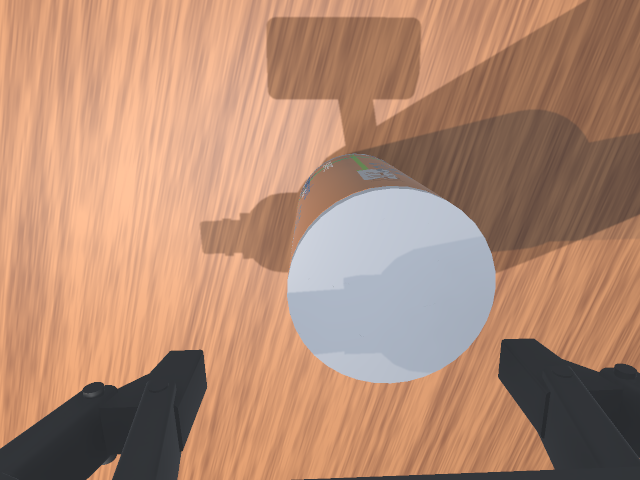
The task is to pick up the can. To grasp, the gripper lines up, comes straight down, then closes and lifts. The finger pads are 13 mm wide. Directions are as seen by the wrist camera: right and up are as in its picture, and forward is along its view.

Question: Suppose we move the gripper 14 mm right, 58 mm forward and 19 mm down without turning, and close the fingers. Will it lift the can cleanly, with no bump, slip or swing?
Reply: No

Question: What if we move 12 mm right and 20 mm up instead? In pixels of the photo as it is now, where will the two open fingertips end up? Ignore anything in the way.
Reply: (246, 298) and (540, 288)

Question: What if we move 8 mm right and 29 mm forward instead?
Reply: (250, 345) and (490, 337)

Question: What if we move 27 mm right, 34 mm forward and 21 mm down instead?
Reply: (303, 400) and (534, 392)

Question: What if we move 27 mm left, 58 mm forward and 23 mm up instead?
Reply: (176, 273) and (379, 266)
